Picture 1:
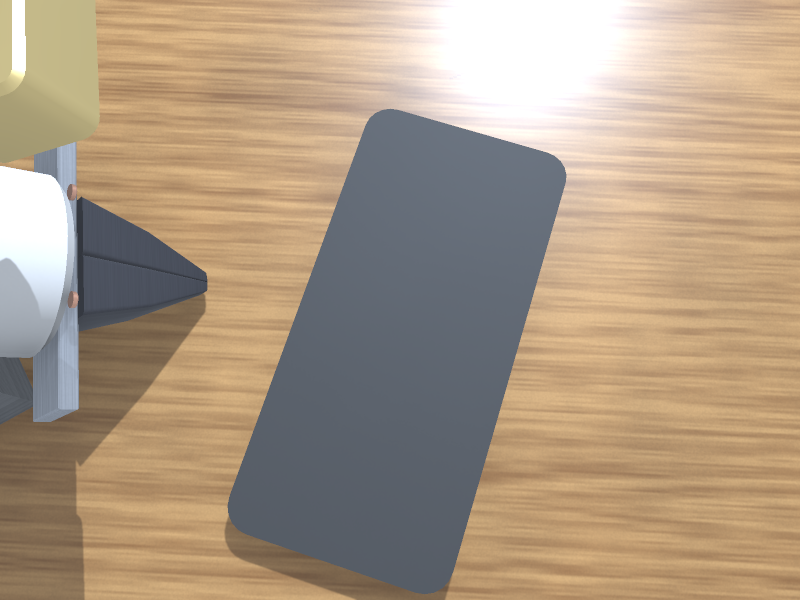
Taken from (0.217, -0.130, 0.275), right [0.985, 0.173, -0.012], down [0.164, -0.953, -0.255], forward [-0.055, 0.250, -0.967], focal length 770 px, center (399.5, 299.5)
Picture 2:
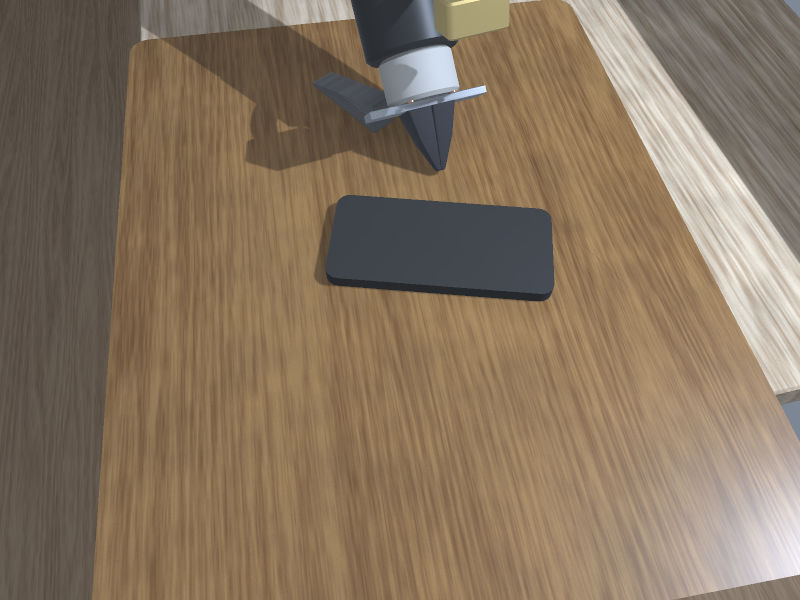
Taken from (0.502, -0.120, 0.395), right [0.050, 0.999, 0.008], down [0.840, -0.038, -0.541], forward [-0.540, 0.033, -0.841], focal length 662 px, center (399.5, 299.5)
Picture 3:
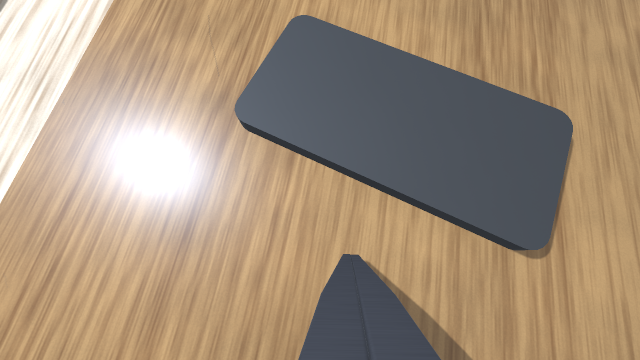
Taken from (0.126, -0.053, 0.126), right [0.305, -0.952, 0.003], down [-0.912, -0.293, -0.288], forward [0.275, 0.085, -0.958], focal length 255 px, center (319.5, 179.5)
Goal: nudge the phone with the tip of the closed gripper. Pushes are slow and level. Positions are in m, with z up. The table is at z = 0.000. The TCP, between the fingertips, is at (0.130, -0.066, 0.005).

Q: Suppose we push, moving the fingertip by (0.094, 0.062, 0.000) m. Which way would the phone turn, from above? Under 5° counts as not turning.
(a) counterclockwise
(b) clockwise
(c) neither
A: b

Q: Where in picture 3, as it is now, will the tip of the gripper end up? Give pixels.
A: (290, 61)

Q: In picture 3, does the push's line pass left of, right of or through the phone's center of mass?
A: Left of it

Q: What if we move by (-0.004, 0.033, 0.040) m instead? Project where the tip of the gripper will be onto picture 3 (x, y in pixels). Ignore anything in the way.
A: (258, 237)

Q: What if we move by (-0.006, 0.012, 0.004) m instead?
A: (321, 263)

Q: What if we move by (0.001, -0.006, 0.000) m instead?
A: (362, 259)
